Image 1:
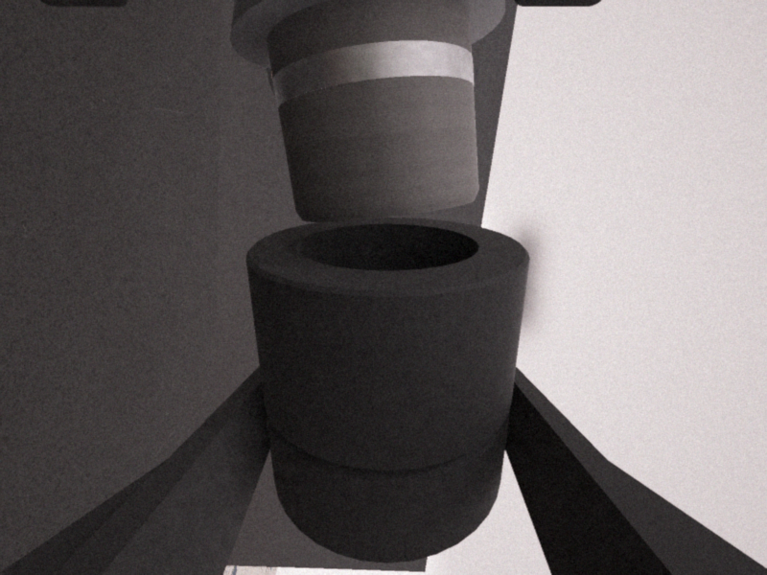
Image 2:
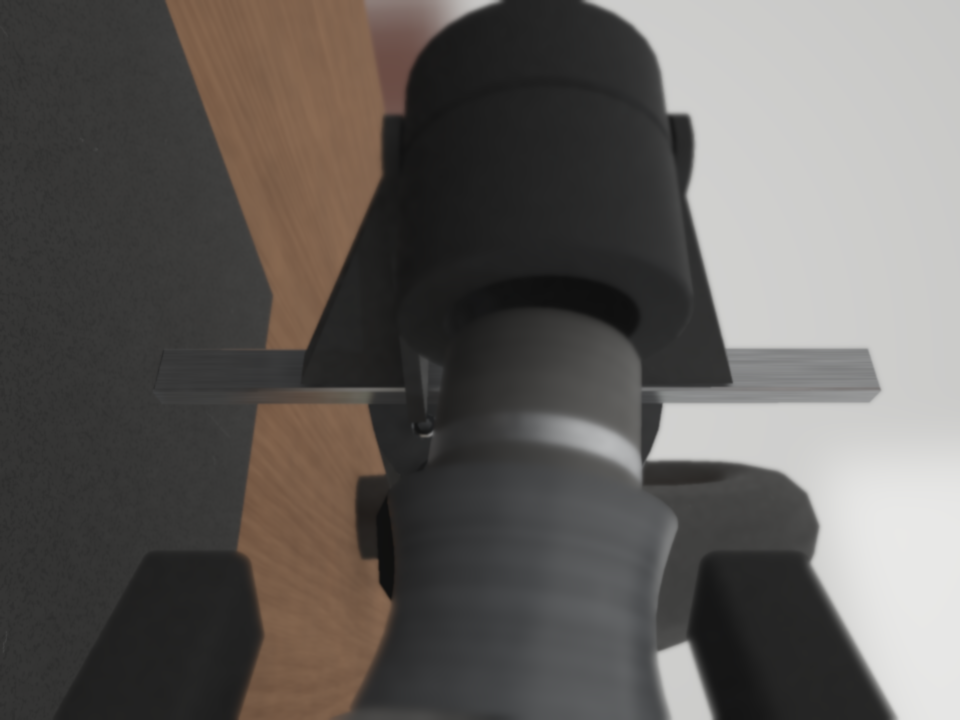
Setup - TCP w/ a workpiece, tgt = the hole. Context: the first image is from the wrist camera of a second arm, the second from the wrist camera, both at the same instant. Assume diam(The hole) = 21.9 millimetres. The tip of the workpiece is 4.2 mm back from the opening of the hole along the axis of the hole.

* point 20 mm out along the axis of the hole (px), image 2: [548, 501]
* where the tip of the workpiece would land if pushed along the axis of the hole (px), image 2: [541, 326]
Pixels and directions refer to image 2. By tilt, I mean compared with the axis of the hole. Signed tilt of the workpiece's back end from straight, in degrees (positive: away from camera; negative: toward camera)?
-6°
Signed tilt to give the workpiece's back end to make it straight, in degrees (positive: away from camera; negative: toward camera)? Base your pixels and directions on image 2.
+6°
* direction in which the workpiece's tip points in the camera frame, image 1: [0.11, 0.96, 0.25]
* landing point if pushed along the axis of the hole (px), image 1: [387, 242]
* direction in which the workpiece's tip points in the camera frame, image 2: [0.11, -0.87, 0.49]
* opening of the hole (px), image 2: [541, 325]
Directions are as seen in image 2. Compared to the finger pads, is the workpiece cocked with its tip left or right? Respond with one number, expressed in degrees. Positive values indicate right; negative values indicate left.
+7
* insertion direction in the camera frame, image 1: [0.00, 0.94, 0.34]
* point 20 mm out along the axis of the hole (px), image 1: [388, 57]
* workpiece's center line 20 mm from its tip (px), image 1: [366, 17]
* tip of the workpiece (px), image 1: [387, 208]
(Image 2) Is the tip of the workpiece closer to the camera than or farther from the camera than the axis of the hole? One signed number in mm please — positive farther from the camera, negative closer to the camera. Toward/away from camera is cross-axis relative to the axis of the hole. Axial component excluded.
+0.2
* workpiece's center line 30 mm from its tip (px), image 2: [519, 646]
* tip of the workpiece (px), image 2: [542, 360]
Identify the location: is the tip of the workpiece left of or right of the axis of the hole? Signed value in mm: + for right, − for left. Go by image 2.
0.0
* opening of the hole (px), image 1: [387, 242]
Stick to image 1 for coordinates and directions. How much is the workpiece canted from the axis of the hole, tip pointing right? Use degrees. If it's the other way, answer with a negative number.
+7
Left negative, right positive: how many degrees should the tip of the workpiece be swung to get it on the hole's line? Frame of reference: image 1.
-7°
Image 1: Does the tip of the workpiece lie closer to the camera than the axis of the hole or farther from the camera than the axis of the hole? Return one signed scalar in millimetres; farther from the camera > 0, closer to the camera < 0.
-0.2
